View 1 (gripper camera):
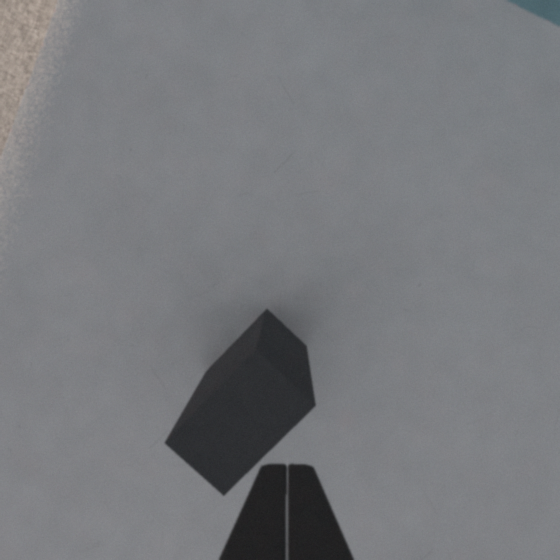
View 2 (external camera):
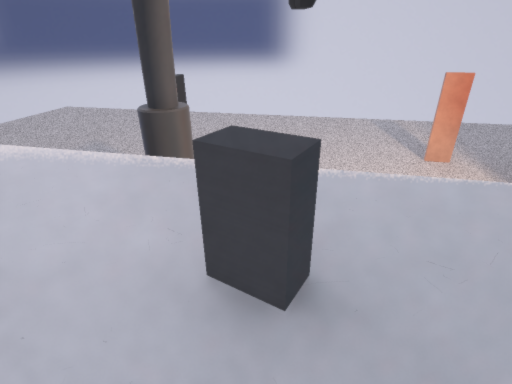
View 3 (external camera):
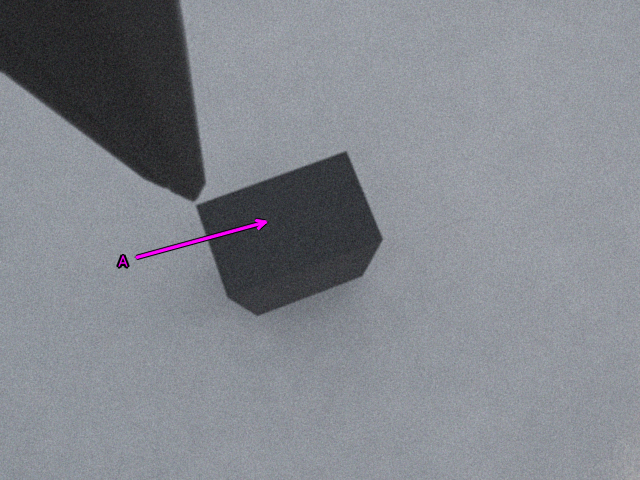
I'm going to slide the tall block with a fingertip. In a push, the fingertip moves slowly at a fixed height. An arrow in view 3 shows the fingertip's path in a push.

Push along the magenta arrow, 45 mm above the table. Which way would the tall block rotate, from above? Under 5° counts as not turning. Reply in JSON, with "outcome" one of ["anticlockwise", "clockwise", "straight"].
{"outcome": "clockwise"}
